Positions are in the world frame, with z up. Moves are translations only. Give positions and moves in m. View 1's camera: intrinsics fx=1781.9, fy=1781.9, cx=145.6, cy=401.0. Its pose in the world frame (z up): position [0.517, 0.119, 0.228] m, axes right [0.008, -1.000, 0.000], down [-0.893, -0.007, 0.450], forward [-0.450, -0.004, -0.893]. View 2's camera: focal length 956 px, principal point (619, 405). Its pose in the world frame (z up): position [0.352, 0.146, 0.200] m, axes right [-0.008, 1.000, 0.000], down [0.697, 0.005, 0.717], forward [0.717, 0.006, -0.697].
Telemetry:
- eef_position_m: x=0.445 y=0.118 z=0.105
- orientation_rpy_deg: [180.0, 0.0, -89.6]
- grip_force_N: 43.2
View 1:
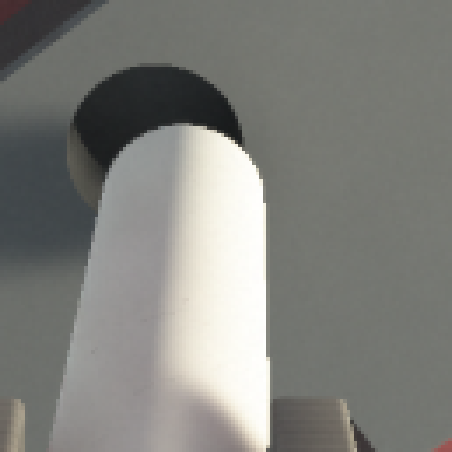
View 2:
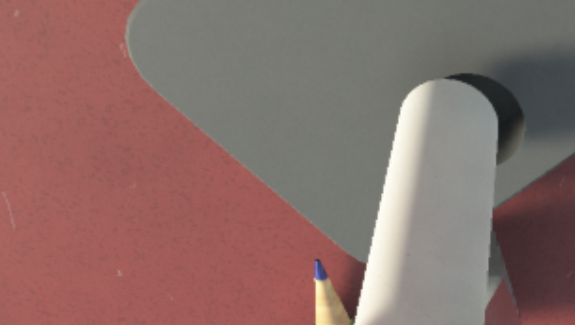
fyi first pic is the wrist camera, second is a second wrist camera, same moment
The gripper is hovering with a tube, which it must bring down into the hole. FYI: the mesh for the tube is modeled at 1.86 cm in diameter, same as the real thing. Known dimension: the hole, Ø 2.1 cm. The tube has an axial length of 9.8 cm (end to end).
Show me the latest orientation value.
[180.0, 0.0, -89.6]
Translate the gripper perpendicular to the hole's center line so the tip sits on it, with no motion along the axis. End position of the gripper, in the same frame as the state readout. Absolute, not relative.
x=0.449 y=0.121 z=0.105
